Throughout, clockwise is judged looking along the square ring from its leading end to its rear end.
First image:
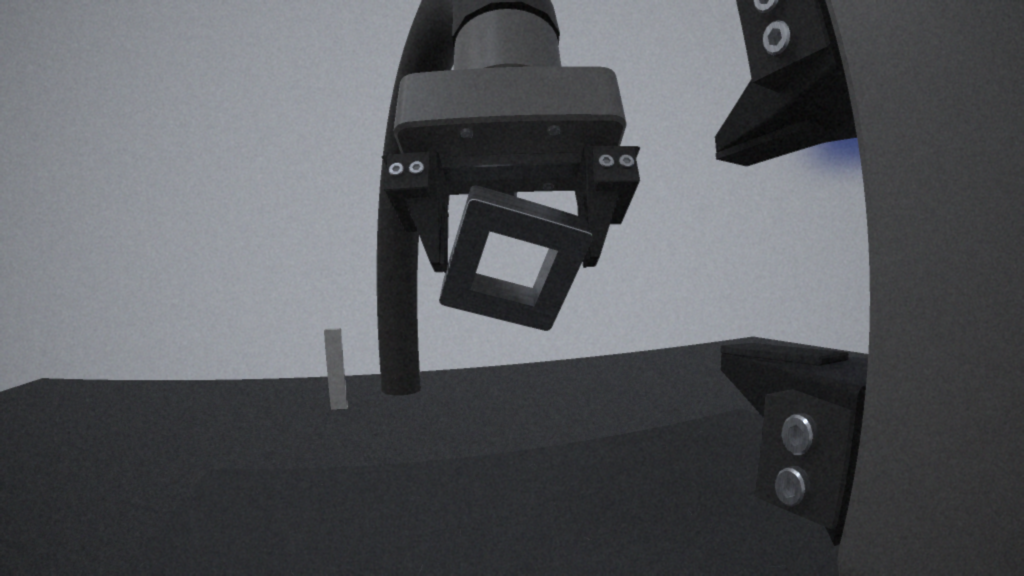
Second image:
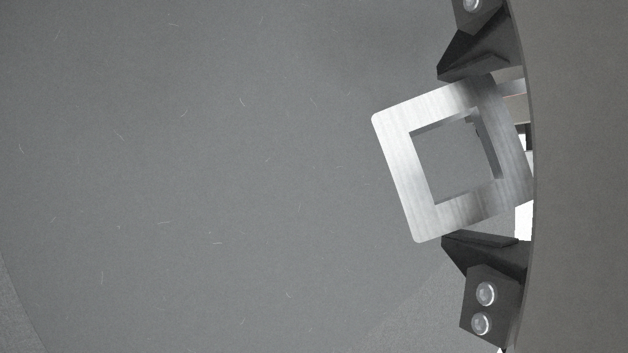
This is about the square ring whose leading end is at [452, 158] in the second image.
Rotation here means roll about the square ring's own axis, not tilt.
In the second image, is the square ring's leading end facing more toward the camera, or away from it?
Away
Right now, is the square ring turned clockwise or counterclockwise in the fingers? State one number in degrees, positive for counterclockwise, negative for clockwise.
-19.8
